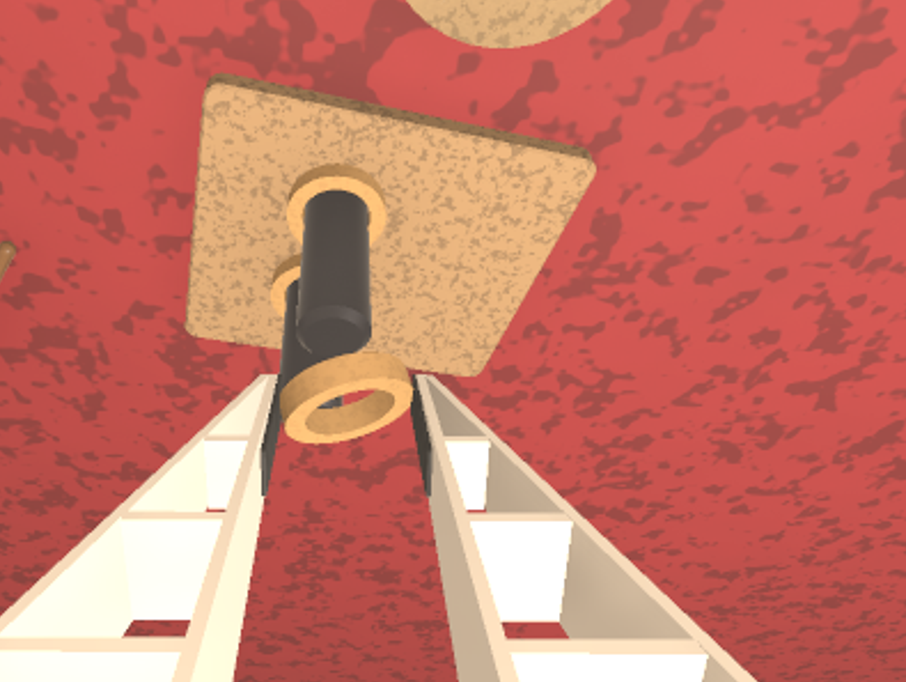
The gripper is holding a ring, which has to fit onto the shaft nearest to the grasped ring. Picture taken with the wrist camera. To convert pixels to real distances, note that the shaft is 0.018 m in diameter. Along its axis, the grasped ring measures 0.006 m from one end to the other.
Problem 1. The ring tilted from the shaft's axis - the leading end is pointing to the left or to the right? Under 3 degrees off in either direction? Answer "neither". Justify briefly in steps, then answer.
Leading end at [342, 386]
10 mm back along its center line: [355, 428]
If it were straight, that would be at [342, 425]
The difference has a component of 13.3 px to the right
At about 4.89 px/mm, that's 13.3 / 4.89 = 2.7 mm
Its rear end leans asin(2.7 / 10) = 16° that way, so its leading end points to the left
Answer: Left
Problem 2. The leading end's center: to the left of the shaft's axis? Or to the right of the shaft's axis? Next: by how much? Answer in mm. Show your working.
Leading end at [342, 386], shaft at [333, 338]
Gap along the axis ≈ 16.2 mm
Pushed straight on, it lands at [343, 330]
Its miss has a component of 9.5 px to the right
Scale that way ≈ 4.3 px/mm
Offset = 9.5 / 4.3 = 2.2 mm
Answer: Right, 2.2 mm
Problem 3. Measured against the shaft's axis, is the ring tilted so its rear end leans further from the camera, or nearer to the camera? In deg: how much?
Further, 11 degrees
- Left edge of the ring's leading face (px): [278, 401]
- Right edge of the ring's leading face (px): [404, 371]
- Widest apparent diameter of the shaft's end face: 60 px
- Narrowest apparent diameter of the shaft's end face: 40 px
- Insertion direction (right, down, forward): [0.00, -0.71, 0.71]
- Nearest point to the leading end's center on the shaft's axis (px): [332, 394]
